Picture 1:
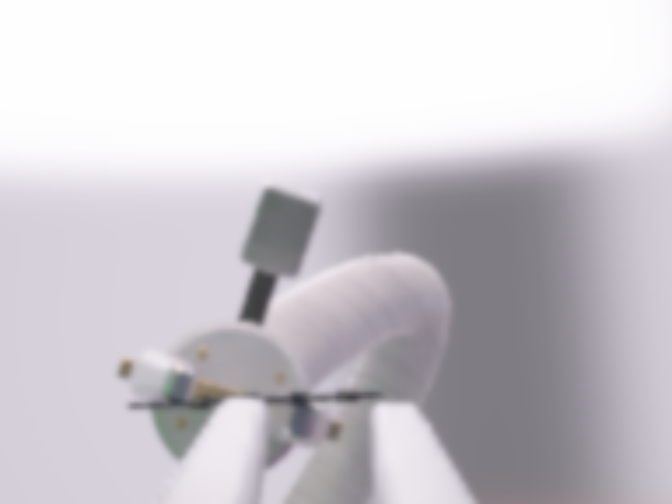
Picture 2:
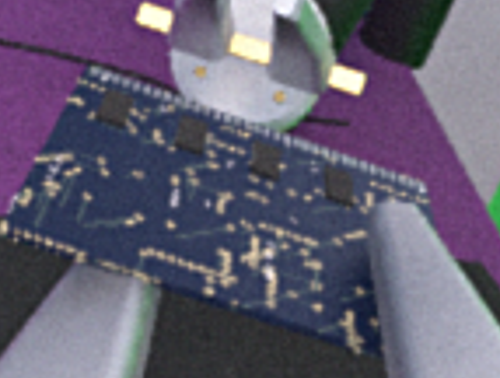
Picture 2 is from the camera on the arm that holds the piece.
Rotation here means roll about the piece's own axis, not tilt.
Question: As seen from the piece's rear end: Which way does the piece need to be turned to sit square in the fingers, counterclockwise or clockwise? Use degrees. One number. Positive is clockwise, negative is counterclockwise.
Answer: -19
